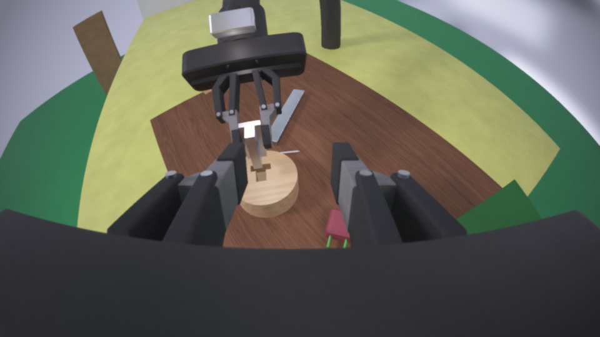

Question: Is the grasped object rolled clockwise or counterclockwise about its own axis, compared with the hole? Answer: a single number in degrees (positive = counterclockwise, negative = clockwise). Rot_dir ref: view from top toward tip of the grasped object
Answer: 0

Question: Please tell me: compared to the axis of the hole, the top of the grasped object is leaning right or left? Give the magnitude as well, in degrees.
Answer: 0 degrees

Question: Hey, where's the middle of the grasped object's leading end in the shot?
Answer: (257, 160)

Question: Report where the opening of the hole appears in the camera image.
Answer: (260, 172)

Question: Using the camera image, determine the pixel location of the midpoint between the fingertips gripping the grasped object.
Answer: (253, 149)

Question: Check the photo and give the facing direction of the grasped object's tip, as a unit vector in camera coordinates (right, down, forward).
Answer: [0.04, 0.60, 0.80]

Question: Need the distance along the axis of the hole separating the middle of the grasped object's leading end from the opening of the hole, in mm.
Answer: 22

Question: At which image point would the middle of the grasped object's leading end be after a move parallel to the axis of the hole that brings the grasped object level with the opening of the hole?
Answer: (260, 171)

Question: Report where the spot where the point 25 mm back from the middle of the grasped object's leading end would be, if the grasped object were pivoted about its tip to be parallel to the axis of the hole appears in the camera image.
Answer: (253, 146)
